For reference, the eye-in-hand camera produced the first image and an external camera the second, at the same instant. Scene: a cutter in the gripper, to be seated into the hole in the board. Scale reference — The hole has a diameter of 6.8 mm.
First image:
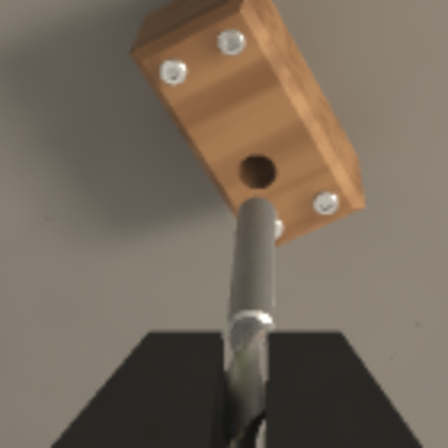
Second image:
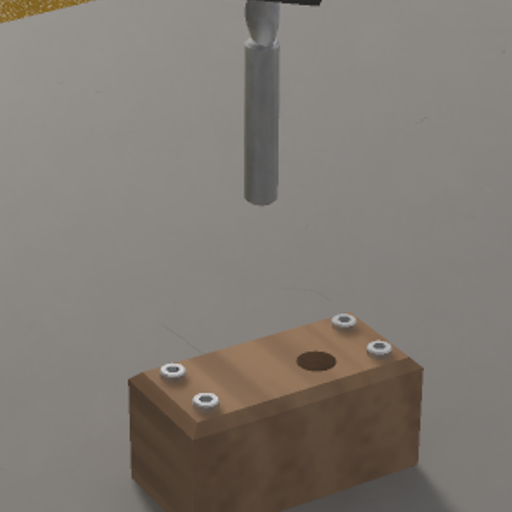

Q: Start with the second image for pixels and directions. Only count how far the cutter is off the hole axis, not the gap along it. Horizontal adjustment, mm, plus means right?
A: 10 mm
